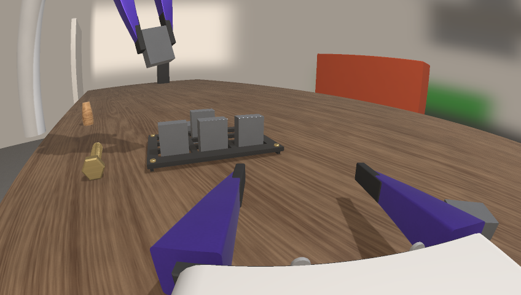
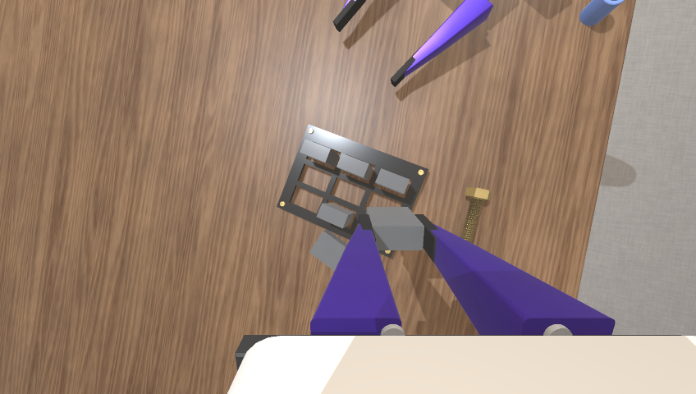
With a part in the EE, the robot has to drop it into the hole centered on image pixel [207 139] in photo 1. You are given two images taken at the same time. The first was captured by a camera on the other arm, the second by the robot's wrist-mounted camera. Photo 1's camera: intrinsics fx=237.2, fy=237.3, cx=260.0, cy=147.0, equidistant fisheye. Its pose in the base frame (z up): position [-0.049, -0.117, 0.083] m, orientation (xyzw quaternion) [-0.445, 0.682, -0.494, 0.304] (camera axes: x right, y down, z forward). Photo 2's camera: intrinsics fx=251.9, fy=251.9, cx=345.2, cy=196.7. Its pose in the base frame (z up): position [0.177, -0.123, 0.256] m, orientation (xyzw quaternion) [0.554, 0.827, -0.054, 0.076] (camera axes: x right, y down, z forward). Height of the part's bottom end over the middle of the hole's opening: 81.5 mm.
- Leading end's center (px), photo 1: [160, 63]
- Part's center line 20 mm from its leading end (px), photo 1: [155, 44]
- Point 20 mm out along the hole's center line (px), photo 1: [206, 121]
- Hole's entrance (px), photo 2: [347, 191]
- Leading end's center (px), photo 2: [386, 216]
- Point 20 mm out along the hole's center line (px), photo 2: [343, 191]
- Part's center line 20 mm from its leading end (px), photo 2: [392, 227]
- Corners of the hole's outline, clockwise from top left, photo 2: [336, 176], [366, 188], [358, 206], [329, 194]
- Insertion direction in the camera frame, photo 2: [0.19, 0.00, 0.98]
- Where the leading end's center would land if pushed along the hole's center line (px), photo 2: [388, 210]
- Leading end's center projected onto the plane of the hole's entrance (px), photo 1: [165, 143]
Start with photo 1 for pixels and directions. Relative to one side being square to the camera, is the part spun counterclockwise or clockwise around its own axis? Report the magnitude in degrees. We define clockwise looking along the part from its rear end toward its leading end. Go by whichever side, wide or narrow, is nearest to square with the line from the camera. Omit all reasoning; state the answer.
24 degrees counterclockwise
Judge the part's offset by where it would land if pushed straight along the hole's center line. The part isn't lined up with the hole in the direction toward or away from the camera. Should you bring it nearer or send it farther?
Farther
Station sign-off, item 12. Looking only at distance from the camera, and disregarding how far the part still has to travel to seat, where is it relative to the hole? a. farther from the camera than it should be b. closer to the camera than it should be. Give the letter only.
b
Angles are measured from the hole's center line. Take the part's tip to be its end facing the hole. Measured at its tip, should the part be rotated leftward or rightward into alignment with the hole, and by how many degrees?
Leftward, 16°
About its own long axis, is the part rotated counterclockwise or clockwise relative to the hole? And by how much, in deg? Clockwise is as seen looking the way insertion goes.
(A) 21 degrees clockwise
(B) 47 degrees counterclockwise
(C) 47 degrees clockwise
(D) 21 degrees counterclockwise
D
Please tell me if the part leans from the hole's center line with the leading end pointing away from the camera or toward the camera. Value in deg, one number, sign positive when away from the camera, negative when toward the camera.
-7
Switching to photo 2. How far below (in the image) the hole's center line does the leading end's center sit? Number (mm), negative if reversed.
18.7
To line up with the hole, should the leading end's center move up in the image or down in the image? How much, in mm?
18.7 mm up
